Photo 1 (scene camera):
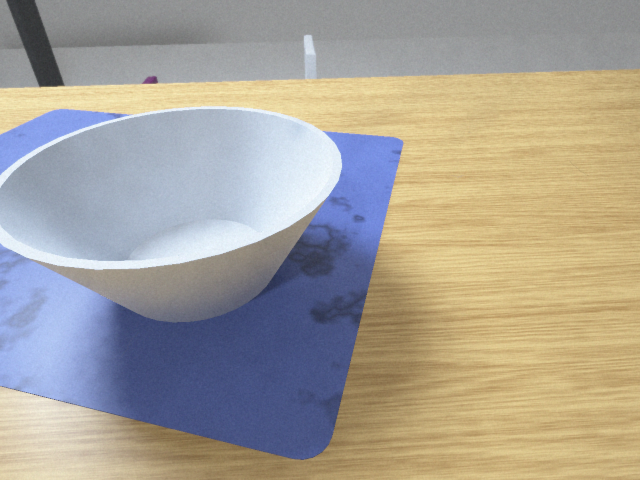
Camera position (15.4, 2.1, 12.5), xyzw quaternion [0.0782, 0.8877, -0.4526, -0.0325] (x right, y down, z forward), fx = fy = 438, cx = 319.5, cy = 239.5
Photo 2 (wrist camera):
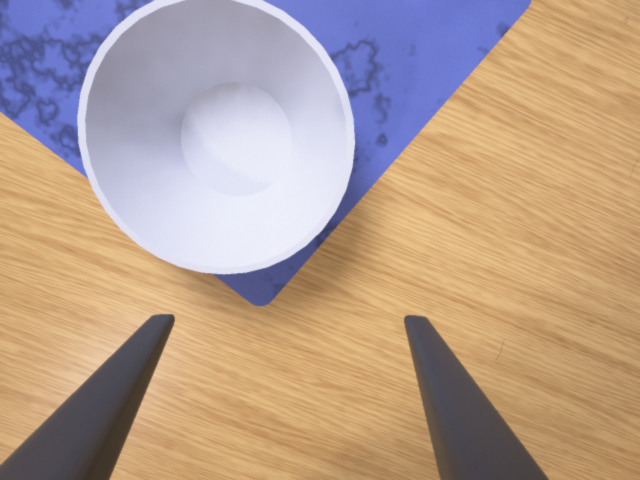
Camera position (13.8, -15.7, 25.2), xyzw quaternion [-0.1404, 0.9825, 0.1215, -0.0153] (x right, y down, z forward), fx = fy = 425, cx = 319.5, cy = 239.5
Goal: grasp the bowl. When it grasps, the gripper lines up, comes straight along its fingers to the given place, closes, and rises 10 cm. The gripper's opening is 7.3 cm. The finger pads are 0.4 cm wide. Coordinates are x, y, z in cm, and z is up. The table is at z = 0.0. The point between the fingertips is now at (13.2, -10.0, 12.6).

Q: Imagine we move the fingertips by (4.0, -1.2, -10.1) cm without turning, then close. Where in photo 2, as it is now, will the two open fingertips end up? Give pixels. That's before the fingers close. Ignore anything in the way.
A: (169, 199) and (306, 200)

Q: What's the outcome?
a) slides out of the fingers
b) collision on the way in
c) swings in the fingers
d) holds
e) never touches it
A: b
